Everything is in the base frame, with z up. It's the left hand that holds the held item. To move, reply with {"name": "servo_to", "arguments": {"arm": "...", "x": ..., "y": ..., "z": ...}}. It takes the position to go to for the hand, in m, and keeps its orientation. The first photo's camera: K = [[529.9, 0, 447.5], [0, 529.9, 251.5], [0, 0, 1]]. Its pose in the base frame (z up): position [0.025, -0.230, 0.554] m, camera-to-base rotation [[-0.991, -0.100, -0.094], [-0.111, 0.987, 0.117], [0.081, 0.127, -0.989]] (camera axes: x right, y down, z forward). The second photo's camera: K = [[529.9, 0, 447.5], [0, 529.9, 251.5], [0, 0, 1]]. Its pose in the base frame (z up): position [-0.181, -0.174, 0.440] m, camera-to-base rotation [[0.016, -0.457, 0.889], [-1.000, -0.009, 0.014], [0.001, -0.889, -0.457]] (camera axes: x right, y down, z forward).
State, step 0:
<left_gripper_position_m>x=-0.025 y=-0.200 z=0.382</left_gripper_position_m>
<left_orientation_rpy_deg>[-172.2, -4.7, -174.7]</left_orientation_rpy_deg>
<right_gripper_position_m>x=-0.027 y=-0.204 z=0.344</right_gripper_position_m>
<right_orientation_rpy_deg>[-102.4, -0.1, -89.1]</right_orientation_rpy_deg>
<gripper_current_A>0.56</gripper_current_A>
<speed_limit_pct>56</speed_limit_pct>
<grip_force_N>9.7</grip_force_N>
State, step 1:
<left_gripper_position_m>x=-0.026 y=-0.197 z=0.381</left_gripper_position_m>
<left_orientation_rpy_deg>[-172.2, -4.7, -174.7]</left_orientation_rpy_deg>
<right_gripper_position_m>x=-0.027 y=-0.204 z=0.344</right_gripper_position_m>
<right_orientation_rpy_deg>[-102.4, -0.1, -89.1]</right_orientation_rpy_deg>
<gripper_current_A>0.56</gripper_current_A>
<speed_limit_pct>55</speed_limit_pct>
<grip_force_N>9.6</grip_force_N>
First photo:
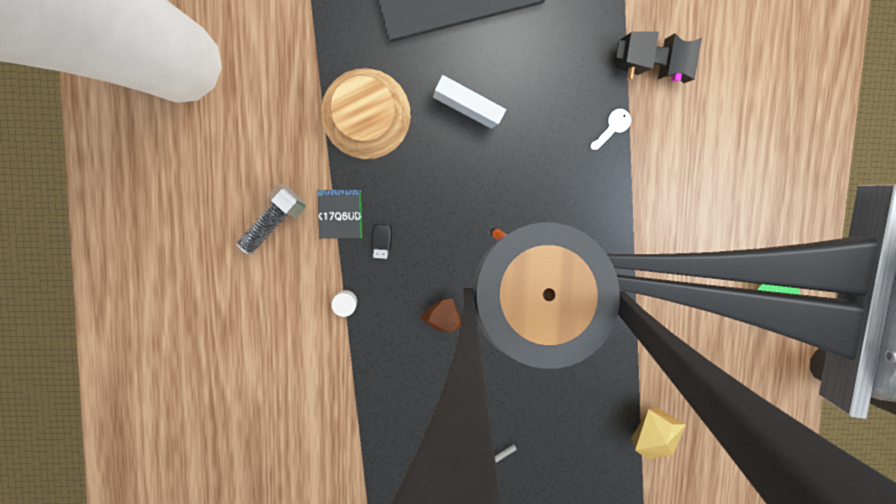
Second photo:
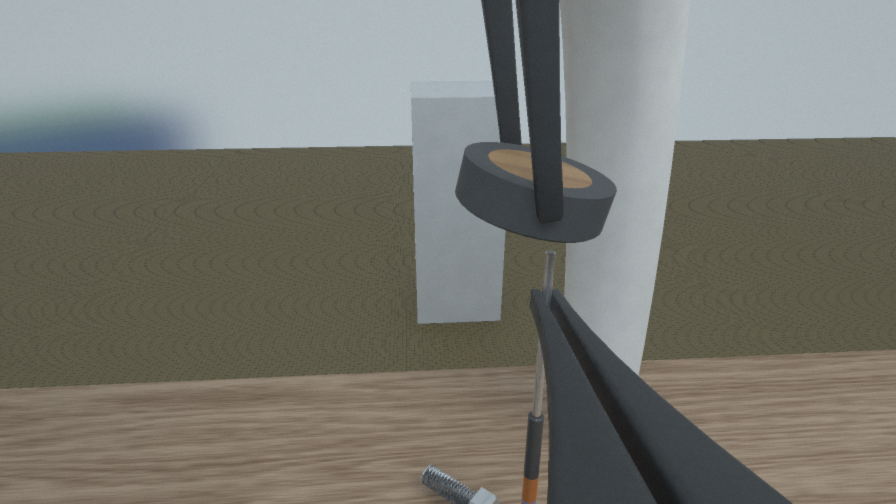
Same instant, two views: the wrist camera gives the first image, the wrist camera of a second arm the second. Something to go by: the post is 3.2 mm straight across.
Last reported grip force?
9.6 N

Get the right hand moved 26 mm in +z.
{"name": "servo_to", "arguments": {"arm": "right", "x": -0.027, "y": -0.204, "z": 0.370}}

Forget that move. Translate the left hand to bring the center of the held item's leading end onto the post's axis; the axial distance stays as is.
{"name": "servo_to", "arguments": {"arm": "left", "x": -0.030, "y": -0.205, "z": 0.381}}
